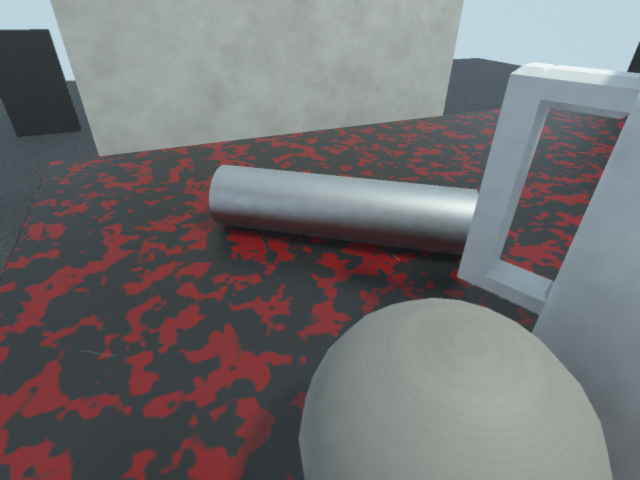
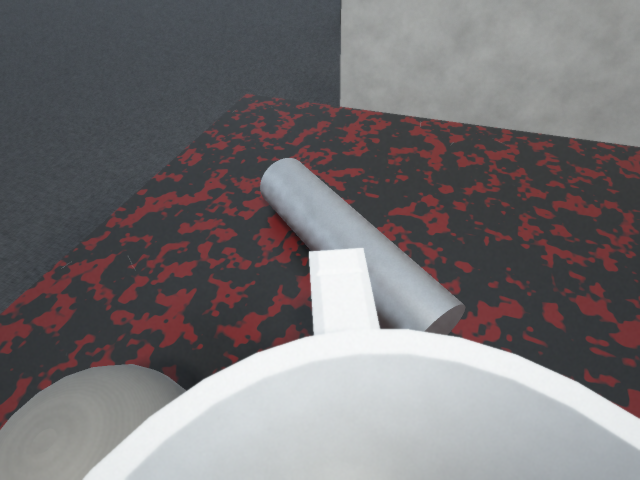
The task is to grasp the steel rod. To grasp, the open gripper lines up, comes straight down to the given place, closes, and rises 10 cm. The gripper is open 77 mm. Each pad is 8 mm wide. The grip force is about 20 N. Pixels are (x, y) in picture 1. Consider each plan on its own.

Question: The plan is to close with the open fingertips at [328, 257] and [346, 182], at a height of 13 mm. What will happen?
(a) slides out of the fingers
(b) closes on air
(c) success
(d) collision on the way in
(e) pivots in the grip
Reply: c

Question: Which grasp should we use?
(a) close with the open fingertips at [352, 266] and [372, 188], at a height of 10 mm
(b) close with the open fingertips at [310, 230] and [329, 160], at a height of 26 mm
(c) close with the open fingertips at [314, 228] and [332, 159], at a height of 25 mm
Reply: (a)

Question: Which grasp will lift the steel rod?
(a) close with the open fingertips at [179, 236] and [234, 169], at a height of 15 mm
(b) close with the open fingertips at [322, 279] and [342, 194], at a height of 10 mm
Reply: (b)

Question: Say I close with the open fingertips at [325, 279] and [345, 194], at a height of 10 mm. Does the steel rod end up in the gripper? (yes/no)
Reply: yes
